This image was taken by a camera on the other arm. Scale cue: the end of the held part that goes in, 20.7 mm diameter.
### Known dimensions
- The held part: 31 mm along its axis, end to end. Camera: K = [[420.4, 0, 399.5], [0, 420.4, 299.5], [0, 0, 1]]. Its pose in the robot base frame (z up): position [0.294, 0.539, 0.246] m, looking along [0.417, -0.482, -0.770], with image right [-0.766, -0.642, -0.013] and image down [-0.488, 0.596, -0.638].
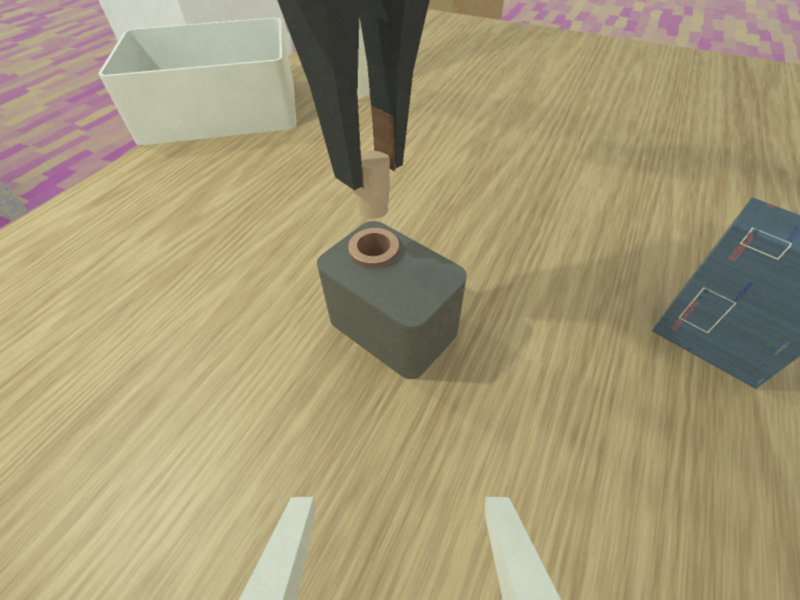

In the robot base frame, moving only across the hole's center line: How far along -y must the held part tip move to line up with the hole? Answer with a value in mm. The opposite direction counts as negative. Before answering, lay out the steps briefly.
Move right ≈ -1.6 mm, along [-0.70, -0.71, 0.00]
Move to the far side ≈ 1.1 mm, along [0.71, -0.70, 0.00]
y: -1.6 × -0.71 + 1.1 × -0.7 = 0.4 mm
So: -0.4
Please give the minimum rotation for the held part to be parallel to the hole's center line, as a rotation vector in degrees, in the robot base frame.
[-6, -7, 0]
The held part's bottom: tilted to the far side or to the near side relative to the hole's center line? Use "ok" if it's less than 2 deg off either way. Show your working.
Bottom at [373, 211]
30 mm back along its center line: [369, 161]
If it were straight, that would be at [370, 166]
The difference has a component of 5.1 px to the far side
At about 1.06 px/mm, that's 5.1 / 1.06 = 4.8 mm
Its upper end leans asin(4.8 / 30) = 9° that way, so its bottom points to the near side
So: near side
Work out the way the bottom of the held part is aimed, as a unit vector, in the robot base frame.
[-0.12, 0.10, -0.99]
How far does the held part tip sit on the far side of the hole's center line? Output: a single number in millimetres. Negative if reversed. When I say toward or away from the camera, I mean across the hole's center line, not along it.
-1.1
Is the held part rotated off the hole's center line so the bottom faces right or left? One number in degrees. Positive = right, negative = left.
1
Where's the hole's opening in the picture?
[373, 244]
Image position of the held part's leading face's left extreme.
[359, 212]
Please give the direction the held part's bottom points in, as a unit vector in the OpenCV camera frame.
[0.04, 0.75, 0.66]
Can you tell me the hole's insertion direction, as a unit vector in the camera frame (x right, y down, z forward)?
[0.01, 0.64, 0.77]
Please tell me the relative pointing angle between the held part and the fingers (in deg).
8
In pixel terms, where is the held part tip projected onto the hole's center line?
[370, 210]
